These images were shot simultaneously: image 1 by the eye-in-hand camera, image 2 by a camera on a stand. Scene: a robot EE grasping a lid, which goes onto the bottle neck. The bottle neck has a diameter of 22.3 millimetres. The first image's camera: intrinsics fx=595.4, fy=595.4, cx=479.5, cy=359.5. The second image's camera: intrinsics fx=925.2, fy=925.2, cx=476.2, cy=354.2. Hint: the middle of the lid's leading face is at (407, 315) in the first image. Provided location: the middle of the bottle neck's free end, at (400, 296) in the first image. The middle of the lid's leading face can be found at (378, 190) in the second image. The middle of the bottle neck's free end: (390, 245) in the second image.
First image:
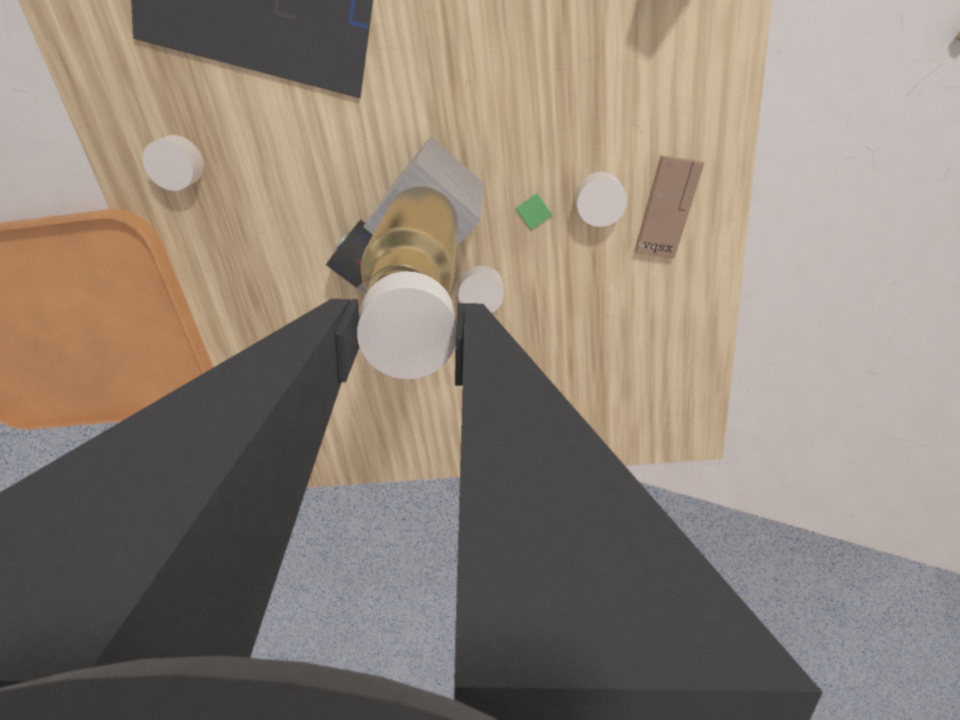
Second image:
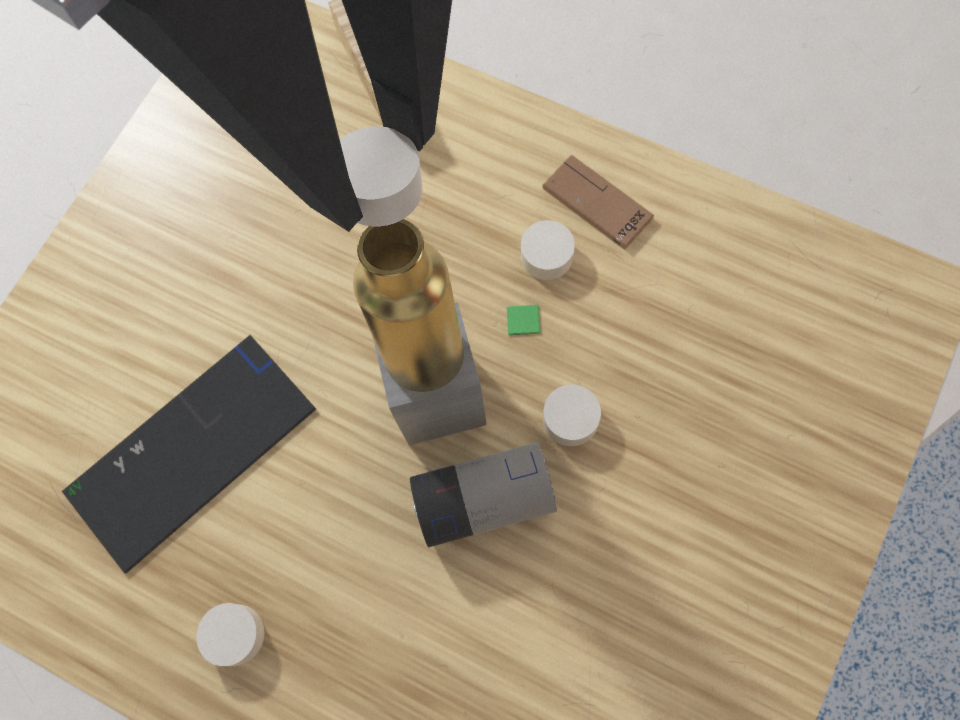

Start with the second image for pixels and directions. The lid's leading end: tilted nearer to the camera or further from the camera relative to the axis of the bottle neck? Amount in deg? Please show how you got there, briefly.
Leading end at (378, 190)
10 mm back along its center line: (374, 170)
If it were straight, that would be at (373, 172)
The difference has a component of 2.0 px further from the camera
At about 2.83 px/mm, that's 2.0 / 2.83 = 0.7 mm
Its back end leans asin(0.7 / 10) = 4° that way, so its leading end points nearer to the camera
So: Nearer, 4°
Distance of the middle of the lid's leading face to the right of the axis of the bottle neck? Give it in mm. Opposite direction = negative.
+1.7
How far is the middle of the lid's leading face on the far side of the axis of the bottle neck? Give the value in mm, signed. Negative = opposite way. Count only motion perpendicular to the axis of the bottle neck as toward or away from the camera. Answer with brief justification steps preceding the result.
The second image: leading end at (378, 190), bottle neck at (390, 245)
The first image: leading end at (407, 315), bottle neck at (400, 296)
Let g be the gap along the axis, d the offset away from the second image's camera, and s the offset to the right in the second image
s ≈ 1.7 mm
In the second image it looks 17.0 mm out along the axis: 0.5 g + 0.87 d = 17.0
In the first image it looks 4.6 mm out along the axis: 0.38 g - 0.87 d + 0.32 s = 4.6
Solving: g = 23.9 mm, d = 5.8 mm
So: +5.8
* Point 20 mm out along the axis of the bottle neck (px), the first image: (393, 321)
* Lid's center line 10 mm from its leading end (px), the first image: (407, 329)
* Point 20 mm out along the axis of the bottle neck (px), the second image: (380, 214)
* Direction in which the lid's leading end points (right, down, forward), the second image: [0.02, 0.45, 0.89]
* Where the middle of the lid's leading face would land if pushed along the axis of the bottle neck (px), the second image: (390, 229)
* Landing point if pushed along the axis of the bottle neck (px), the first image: (414, 286)
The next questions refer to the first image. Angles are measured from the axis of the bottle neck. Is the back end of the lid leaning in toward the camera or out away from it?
toward
